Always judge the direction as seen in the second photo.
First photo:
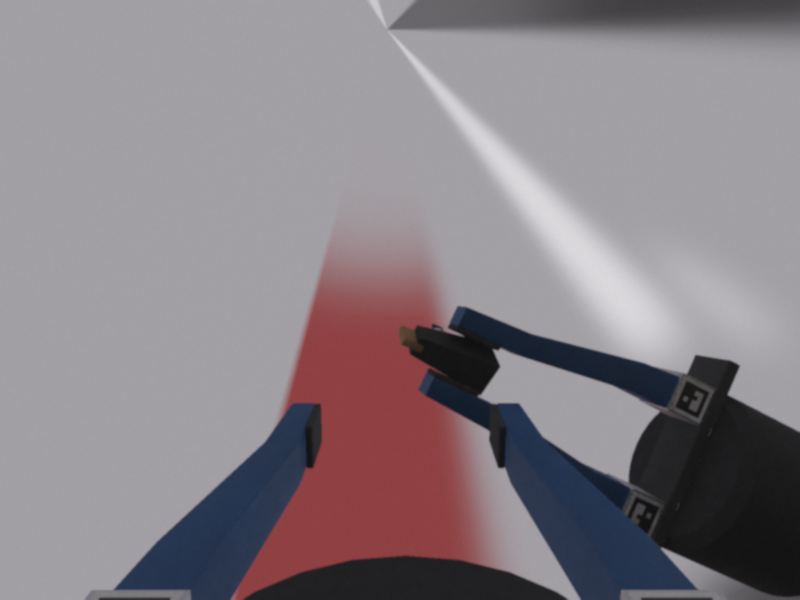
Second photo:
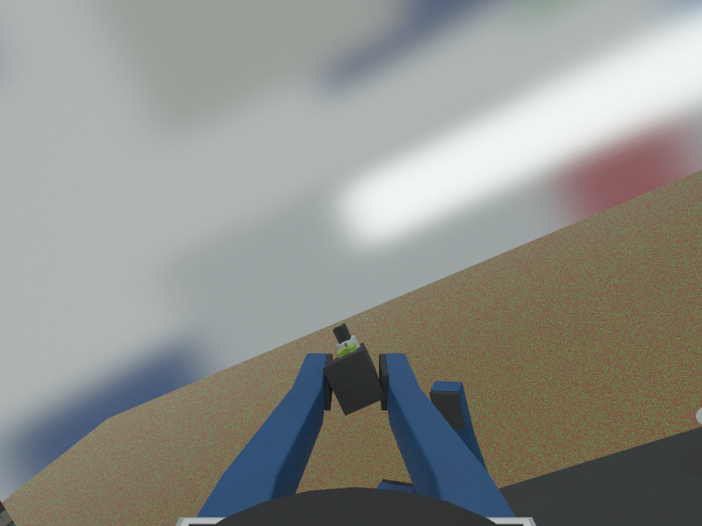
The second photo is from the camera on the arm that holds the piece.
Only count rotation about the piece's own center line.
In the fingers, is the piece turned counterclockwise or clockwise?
Counterclockwise
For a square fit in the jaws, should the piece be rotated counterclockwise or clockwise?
Clockwise
